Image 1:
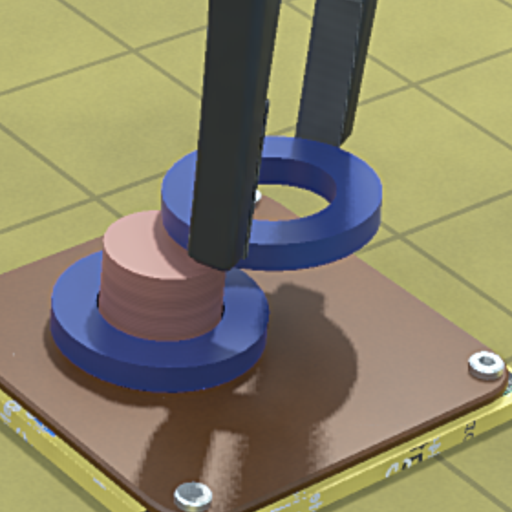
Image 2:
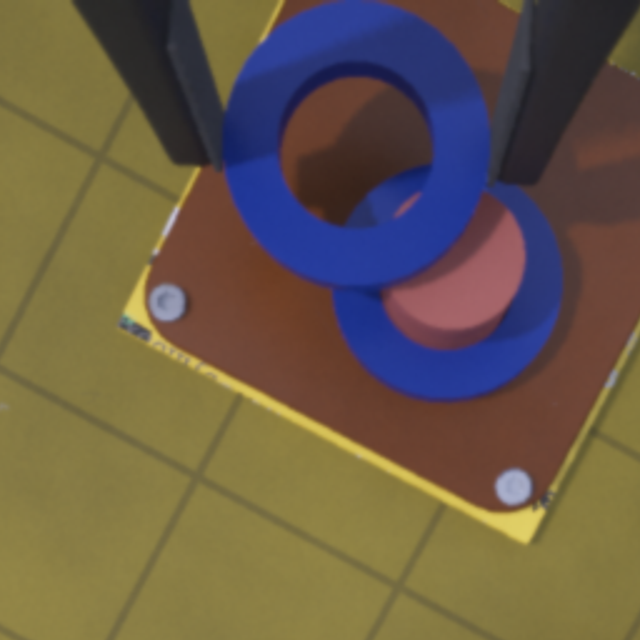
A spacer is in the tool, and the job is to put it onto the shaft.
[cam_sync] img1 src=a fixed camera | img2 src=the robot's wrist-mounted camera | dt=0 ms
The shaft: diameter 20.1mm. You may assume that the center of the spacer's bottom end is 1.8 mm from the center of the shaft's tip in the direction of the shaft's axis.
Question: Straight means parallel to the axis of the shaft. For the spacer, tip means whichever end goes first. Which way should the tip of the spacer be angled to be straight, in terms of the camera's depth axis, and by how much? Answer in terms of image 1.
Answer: Away from the camera, 2°

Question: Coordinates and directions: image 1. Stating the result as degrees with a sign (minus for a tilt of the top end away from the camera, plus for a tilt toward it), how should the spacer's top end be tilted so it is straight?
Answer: +2°

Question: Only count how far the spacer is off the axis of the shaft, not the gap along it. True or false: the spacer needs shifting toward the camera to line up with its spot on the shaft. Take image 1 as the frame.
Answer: True

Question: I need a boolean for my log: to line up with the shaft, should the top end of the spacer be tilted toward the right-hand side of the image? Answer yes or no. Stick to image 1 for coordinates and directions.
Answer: yes

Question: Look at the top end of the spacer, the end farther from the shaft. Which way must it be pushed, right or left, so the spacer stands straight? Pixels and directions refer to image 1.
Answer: Right
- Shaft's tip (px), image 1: (166, 244)
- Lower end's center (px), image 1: (271, 216)
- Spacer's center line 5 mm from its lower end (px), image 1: (271, 189)
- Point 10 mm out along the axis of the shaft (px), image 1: (170, 191)
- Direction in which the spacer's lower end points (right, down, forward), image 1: [0.02, 0.81, 0.58]
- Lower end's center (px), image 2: (357, 158)
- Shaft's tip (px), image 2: (453, 256)
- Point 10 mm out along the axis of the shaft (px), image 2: (460, 232)
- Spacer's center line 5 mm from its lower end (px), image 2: (355, 146)
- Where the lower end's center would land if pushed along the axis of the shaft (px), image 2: (357, 164)
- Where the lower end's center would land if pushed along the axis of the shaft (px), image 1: (270, 225)

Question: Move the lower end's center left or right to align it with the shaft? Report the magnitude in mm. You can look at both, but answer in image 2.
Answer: Right, 15 mm

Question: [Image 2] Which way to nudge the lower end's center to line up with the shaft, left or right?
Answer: Right
